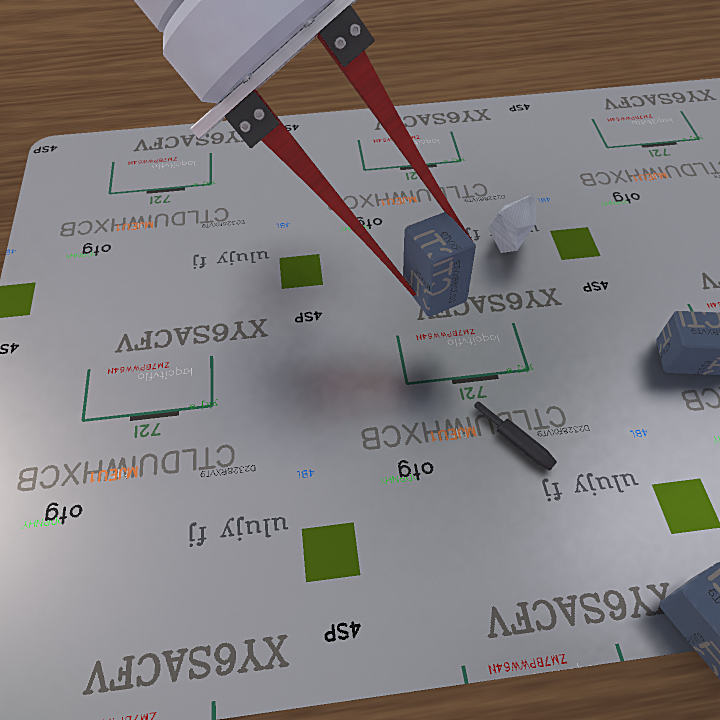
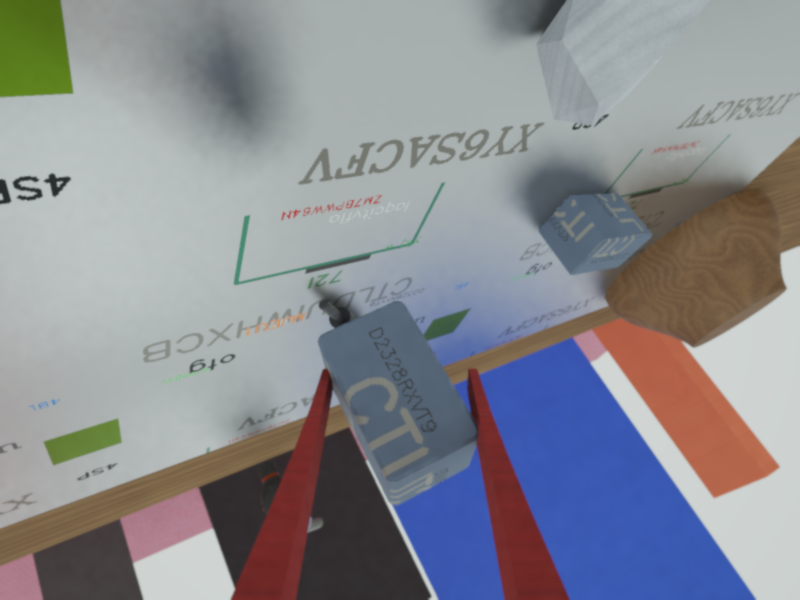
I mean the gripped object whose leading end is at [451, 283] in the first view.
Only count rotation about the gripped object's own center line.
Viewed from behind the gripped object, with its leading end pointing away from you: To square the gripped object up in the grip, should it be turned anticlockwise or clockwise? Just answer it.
Clockwise
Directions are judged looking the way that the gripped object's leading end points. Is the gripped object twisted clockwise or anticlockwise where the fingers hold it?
Anticlockwise
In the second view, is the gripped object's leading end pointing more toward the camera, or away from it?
Away
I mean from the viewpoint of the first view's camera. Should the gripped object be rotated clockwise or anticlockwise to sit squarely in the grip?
Anticlockwise
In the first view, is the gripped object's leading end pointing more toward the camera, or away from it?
Toward
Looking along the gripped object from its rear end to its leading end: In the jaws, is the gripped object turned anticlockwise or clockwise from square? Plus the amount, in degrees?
Anticlockwise, 28°
